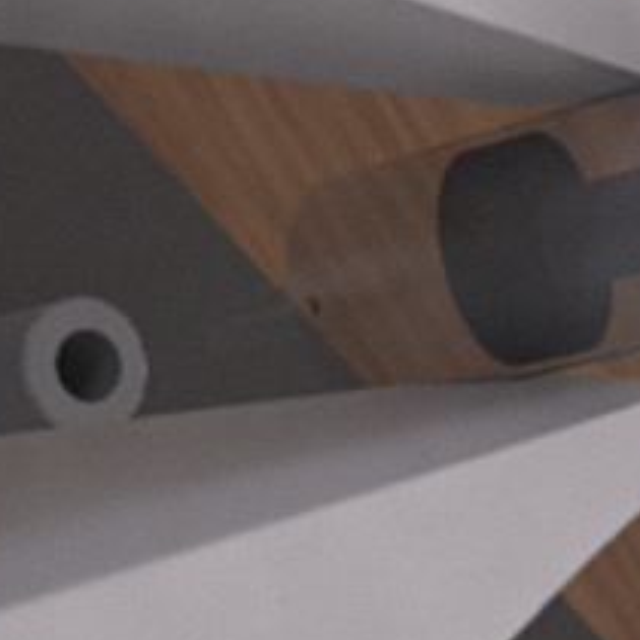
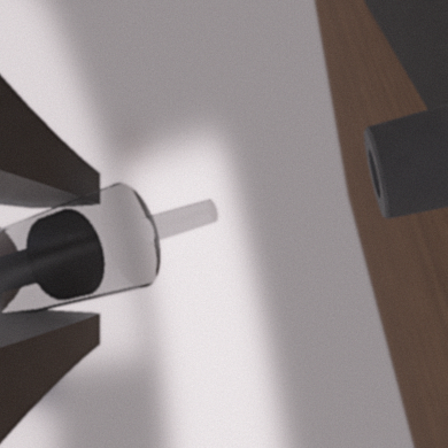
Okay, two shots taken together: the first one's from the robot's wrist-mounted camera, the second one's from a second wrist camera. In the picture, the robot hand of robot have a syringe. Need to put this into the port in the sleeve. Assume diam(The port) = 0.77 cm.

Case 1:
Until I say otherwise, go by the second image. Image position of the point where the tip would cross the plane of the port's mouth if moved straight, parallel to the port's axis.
(376, 170)
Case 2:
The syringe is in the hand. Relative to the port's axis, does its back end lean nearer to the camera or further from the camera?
further
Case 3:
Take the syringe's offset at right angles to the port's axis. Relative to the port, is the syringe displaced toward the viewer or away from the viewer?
Toward the viewer
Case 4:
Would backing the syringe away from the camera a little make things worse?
No
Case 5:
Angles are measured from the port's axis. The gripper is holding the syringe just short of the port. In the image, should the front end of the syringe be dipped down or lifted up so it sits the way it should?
down
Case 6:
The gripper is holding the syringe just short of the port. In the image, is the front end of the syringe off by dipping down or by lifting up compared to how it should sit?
up
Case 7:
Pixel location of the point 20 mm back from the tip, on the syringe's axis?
(115, 240)
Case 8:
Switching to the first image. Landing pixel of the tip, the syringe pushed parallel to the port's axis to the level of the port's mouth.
(53, 368)
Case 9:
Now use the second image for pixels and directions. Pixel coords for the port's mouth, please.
(374, 173)
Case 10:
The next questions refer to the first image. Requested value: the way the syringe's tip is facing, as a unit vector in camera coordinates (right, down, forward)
[-0.91, 0.23, 0.36]
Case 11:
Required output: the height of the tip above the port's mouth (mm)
23.9
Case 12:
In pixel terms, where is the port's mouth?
(89, 365)
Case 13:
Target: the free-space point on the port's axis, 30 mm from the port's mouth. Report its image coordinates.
(300, 317)
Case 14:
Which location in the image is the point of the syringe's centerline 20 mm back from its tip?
(404, 281)
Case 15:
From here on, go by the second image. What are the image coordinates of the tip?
(213, 210)
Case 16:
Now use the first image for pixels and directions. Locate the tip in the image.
(218, 329)
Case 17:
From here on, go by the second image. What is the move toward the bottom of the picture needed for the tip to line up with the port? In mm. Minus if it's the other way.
+0.5
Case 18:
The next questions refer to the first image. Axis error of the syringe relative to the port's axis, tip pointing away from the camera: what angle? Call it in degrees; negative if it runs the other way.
-8
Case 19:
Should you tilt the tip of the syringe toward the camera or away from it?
away
